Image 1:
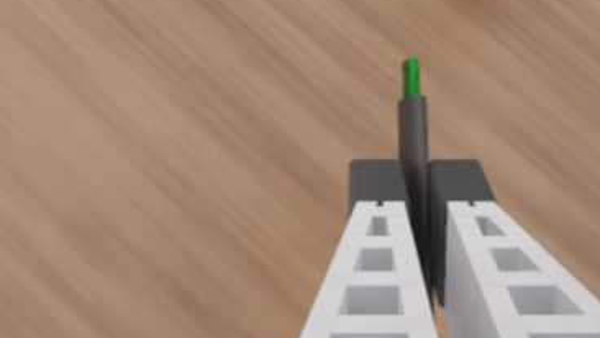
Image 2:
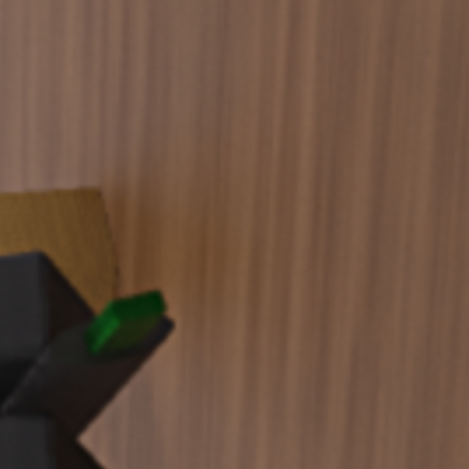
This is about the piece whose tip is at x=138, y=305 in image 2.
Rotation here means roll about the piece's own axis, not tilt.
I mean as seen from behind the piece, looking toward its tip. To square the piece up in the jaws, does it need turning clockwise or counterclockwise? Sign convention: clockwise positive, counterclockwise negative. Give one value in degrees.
-16

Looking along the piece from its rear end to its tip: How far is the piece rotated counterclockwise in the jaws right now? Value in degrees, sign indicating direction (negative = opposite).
-16
